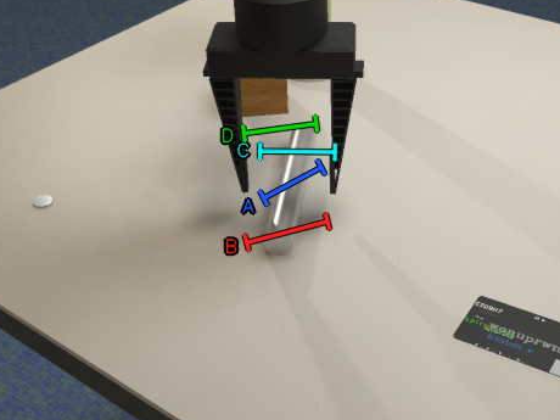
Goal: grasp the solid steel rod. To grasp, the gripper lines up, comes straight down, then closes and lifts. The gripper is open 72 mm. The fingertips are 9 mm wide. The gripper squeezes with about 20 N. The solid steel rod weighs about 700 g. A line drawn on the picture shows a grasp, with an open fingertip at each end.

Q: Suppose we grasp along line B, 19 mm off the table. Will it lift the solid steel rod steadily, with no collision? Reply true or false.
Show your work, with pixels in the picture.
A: Open fingertips: (246, 242) and (327, 221)
Way in: clear.
The fingers overlap it by 7 mm from their tips.
They meet a corner or a slope.
That's too steep for friction to hold.
Answer: false
